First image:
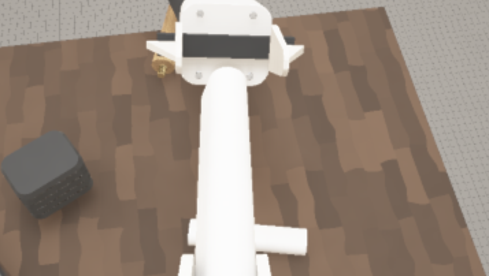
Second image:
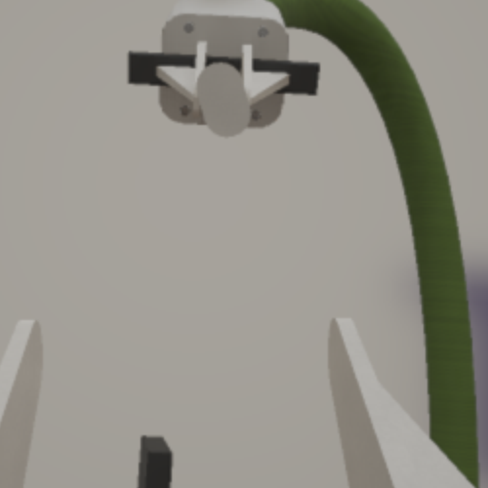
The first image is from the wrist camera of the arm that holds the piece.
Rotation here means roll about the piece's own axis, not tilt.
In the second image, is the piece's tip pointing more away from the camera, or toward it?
toward

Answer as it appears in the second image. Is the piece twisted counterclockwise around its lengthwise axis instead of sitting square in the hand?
yes
